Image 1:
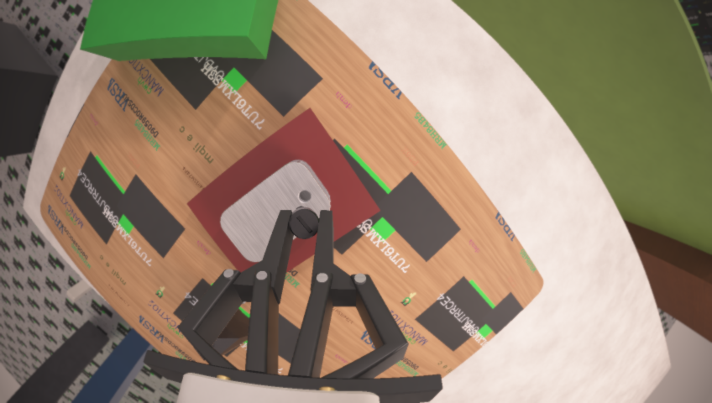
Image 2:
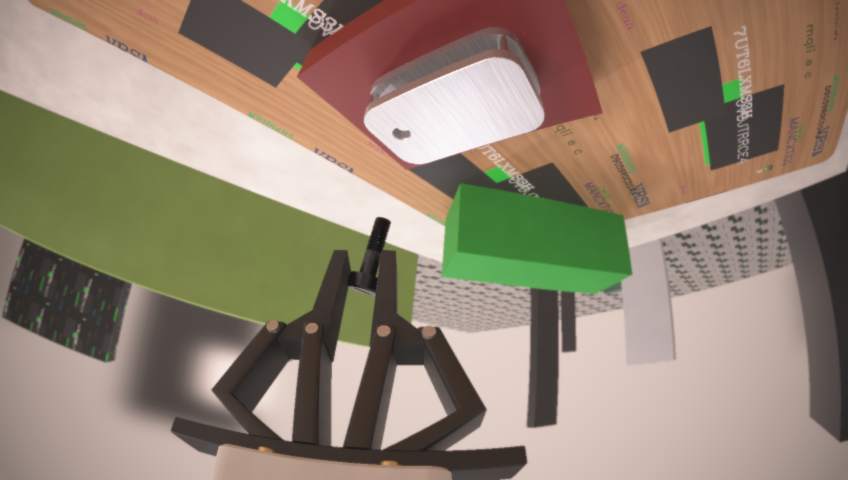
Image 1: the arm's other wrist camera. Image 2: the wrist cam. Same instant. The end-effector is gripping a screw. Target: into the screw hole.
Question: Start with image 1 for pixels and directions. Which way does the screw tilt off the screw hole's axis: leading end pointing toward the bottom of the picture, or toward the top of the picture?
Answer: Down
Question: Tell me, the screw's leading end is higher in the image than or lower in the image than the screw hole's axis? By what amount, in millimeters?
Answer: 0.7 mm higher
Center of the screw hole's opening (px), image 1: [304, 196]
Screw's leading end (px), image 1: [301, 212]
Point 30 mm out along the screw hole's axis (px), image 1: [301, 205]
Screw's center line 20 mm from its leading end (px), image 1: [303, 218]
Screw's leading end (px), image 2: [383, 220]
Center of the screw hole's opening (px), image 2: [401, 134]
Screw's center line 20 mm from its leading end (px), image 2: [371, 260]
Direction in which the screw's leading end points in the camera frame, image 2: [0.23, -0.92, 0.33]
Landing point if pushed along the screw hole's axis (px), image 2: [397, 134]
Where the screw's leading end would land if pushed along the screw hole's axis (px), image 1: [307, 195]
